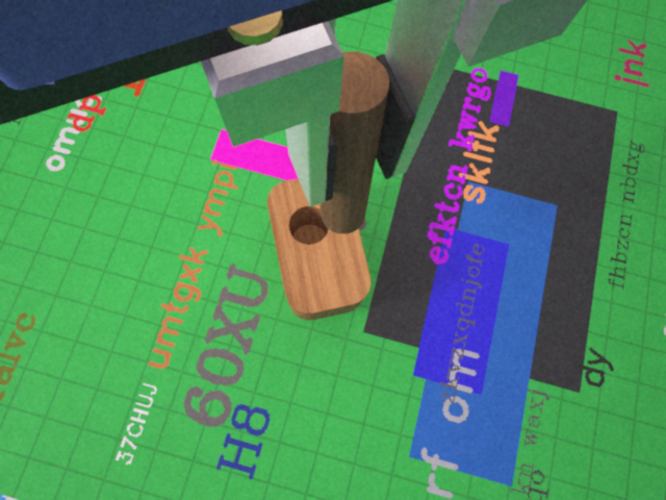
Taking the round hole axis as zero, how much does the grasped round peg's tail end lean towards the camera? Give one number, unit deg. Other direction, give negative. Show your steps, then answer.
If it were straight, the grasped round peg would be seen about 19° from end-on
It's seen about 24° from end-on
Its tail end leans 24 - 19 = 5° farther from the camera, so its tip points closer to the camera
So: -5

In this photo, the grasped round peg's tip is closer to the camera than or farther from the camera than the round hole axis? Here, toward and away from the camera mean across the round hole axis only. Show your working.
Tip at (343, 213), round hole at (308, 225)
Gap along the axis ≈ 20.9 mm
Pushed straight in, it lands at (339, 233)
Its miss has a component of 6.6 px closer to the camera
Scale that way ≈ 2.92 px/mm
Offset = 6.6 / 2.92 = 2.3 mm
So: closer

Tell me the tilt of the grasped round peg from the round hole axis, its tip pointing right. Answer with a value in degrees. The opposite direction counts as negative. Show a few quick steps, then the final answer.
Tip at (343, 213)
50 mm back along its center line: (350, 102)
If it were straight, that would be at (359, 123)
The difference has a component of 9.7 px left
At about 5.54 px/mm, that's 9.7 / 5.54 = 1.8 mm
Its tail end leans asin(1.8 / 50) = 2° that way, so its tip points right
So: 2
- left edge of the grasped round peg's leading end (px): (321, 212)
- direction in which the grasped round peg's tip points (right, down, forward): [0.00, 0.32, 0.95]
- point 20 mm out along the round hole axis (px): (308, 204)
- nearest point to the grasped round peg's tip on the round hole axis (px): (307, 203)
